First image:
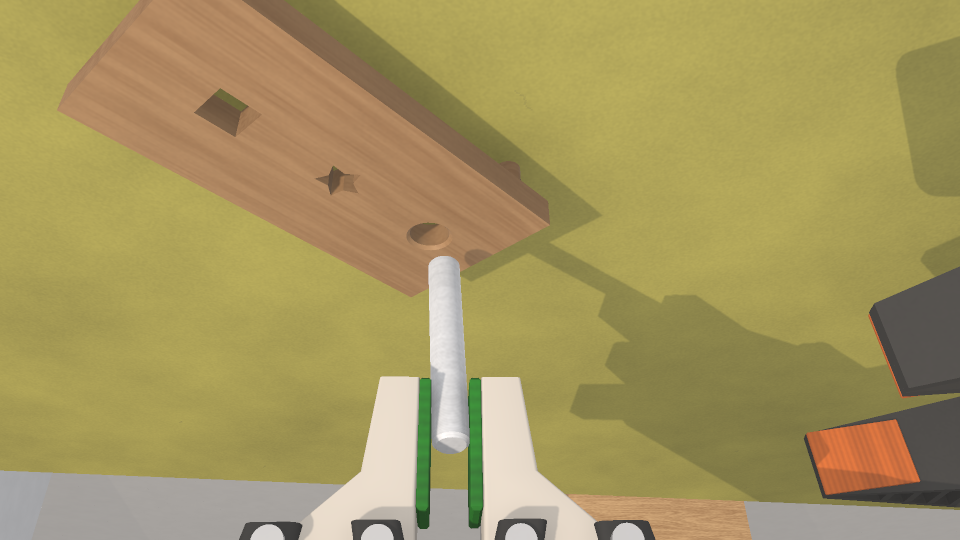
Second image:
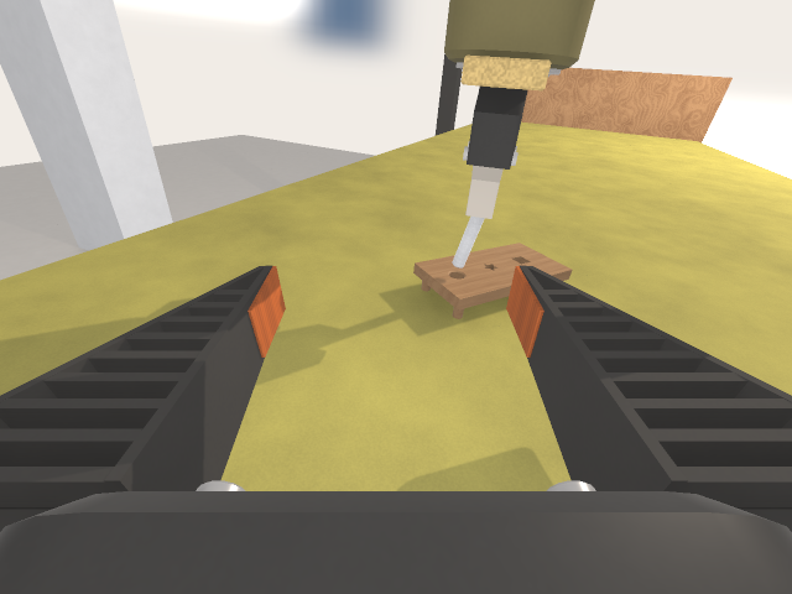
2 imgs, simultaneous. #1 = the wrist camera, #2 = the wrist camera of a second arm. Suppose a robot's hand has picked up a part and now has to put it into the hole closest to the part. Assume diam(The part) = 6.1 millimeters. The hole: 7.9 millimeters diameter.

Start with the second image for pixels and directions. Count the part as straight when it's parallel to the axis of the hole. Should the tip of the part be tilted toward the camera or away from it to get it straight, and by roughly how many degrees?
Toward the camera, 3°
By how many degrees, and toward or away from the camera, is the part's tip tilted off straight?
3 degrees, away from the camera.
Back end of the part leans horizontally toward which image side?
Right
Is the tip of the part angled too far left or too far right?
Too far left
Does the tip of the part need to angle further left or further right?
Further right
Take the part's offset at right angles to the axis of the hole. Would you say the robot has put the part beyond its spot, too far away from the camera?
No
